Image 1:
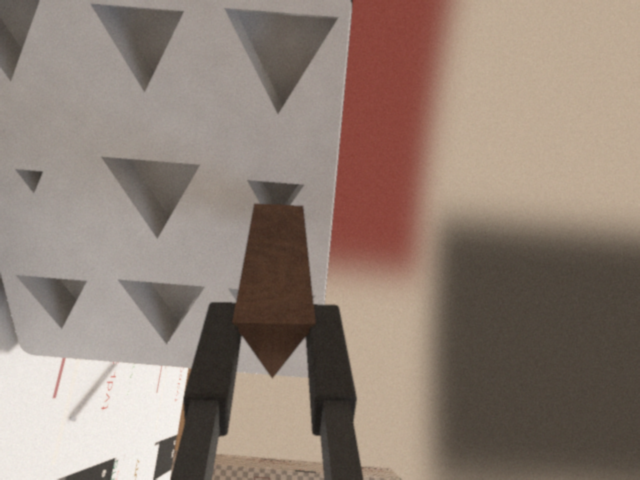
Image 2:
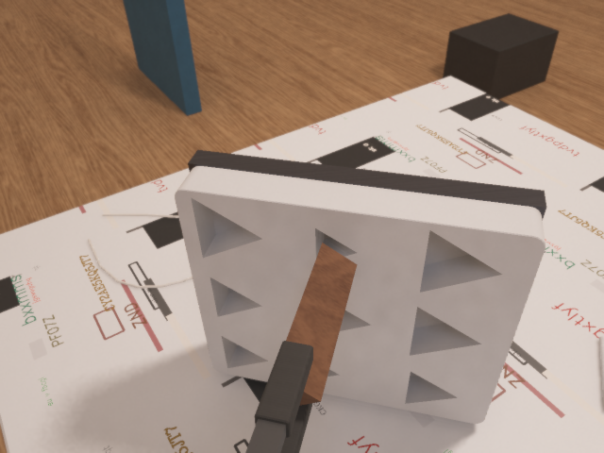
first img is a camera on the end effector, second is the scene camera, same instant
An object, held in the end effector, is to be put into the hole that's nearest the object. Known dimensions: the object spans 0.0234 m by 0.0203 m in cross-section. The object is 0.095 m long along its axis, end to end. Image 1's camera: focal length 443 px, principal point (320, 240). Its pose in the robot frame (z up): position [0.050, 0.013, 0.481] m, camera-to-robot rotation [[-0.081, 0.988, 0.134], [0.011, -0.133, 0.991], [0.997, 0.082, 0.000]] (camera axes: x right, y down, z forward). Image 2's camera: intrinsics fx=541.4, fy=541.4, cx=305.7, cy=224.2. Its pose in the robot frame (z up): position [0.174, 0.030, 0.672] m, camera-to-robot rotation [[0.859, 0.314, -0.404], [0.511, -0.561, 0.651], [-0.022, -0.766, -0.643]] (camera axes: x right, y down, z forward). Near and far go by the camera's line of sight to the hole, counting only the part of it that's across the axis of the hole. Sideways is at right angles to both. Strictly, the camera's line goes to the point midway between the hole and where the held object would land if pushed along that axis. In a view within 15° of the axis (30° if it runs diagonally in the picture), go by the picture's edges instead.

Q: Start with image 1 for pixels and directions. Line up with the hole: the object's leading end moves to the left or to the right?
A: Left
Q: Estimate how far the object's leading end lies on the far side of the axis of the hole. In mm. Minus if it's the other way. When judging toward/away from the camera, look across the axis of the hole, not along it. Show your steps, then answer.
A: Image 1: tip at (278, 217), hole at (275, 198)
Image 2: tip at (333, 261), hole at (329, 248)
Let g be the gap along the axis, d the offset away from image 1's camera, and s the offset to the right in image 1
s ≈ 4.7 mm
In image 1 it looks 8.2 mm out along the axis: 0.35 g + 0.94 d - 0.03 s = 8.2
In image 2 it looks 5.9 mm out along the axis: 0.69 g + 0.05 d - 0.72 s = 5.9
Solving: g = 13.2 mm, d = 4.0 mm
Final answer: 4.0
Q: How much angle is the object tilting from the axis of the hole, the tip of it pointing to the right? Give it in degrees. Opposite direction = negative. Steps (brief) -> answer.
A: Tip at (278, 217)
50 mm back along its center line: (276, 267)
If it were straight, that would be at (262, 266)
The difference has a component of 13.5 px to the right
At about 2.64 px/mm, that's 13.5 / 2.64 = 5.1 mm
Its back end leans asin(5.1 / 50) = 6° that way, so its tip points to the left
Final answer: -6
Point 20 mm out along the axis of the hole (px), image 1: (269, 212)
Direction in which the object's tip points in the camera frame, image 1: [-0.07, -0.43, 0.90]
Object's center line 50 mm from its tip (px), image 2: (313, 322)
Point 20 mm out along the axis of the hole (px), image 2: (322, 272)
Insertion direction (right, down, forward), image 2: [0.24, -0.63, 0.74]
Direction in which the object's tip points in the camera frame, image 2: [0.24, -0.54, 0.80]
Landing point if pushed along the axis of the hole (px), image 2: (338, 245)
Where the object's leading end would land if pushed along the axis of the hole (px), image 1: (281, 208)
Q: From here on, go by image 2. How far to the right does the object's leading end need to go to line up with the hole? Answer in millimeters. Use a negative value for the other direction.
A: -4.3
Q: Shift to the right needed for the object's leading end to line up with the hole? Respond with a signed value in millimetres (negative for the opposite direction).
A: -4.3
